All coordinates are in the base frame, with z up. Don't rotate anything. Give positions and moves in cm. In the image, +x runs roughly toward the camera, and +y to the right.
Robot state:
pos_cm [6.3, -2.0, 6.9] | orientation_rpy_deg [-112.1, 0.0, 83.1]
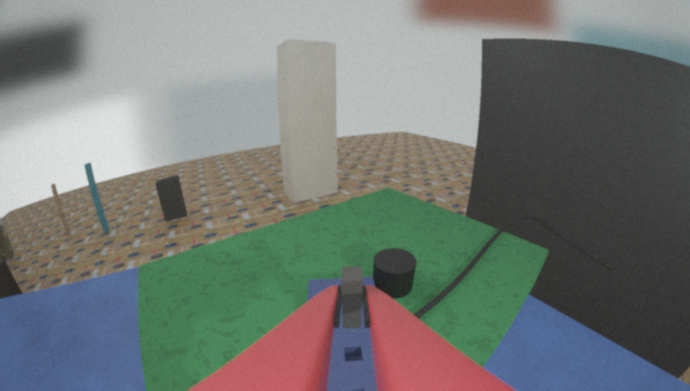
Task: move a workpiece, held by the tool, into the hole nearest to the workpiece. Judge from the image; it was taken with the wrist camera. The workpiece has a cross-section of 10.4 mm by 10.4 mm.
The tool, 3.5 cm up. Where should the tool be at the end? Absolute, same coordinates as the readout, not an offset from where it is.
[6.3, -2.0, 10.4]

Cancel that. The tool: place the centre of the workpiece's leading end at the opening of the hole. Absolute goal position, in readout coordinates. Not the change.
[6.4, -1.9, 3.5]
